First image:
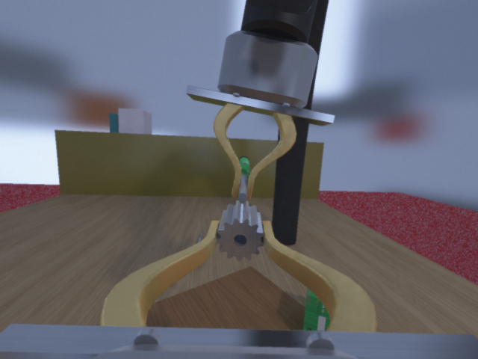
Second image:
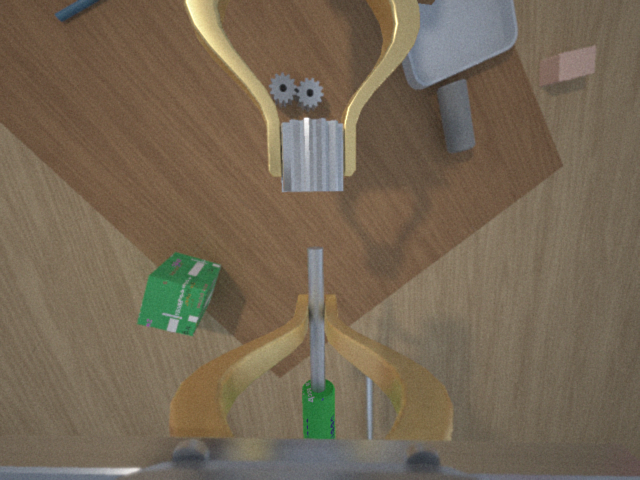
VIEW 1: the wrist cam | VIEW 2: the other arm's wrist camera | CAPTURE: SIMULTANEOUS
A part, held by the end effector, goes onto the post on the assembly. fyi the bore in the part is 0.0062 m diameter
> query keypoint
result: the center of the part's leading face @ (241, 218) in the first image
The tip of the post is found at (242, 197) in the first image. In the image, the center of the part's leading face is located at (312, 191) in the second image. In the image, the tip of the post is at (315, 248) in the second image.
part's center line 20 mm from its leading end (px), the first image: (240, 237)
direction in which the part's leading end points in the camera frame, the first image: [0.04, -0.26, 0.96]
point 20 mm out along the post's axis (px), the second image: (313, 192)
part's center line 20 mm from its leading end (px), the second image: (311, 135)
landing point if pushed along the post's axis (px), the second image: (314, 245)
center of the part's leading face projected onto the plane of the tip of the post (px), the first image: (241, 205)
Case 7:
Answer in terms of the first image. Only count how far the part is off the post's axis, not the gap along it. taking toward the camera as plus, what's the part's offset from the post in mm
-6 mm
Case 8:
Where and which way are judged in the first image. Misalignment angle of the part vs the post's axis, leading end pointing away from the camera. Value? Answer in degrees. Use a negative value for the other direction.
0
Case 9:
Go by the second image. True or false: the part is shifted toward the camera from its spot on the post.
False
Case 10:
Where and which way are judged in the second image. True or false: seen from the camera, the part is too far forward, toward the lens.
False
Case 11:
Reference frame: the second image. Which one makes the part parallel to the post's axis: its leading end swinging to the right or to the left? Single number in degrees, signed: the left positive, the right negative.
0
